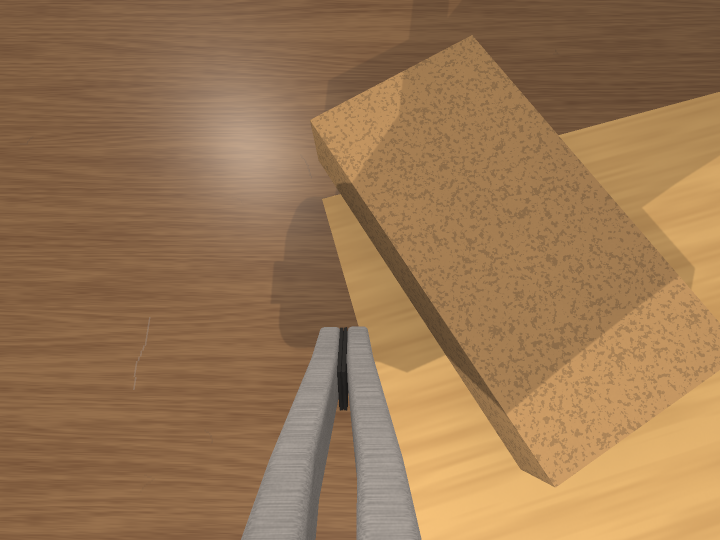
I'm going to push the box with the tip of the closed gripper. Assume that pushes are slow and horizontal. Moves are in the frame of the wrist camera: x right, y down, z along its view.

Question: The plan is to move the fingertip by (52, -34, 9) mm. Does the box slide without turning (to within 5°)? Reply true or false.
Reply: true

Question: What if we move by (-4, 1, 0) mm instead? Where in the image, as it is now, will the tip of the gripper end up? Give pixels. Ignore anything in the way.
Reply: (335, 348)

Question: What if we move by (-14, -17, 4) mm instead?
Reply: (313, 307)
